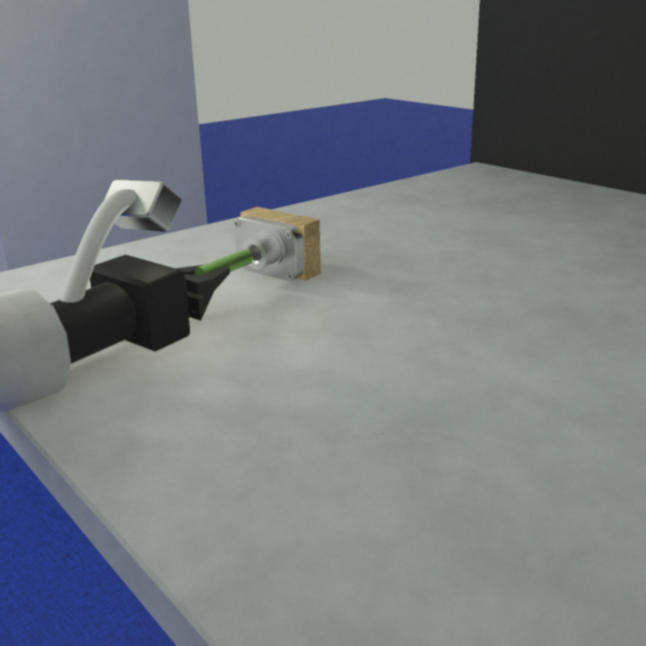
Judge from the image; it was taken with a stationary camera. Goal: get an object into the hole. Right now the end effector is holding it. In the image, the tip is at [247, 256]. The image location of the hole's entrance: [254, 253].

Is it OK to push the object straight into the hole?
Yes. It's lined up and straight, so slide it straight in.
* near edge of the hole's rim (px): [259, 251]
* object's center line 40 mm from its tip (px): [213, 270]
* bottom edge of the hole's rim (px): [257, 261]
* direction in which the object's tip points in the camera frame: [0.61, -0.34, 0.72]
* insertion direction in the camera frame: [0.61, -0.34, 0.72]
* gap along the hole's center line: 8.9 mm
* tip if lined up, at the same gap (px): [247, 256]
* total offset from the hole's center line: 0.1 mm
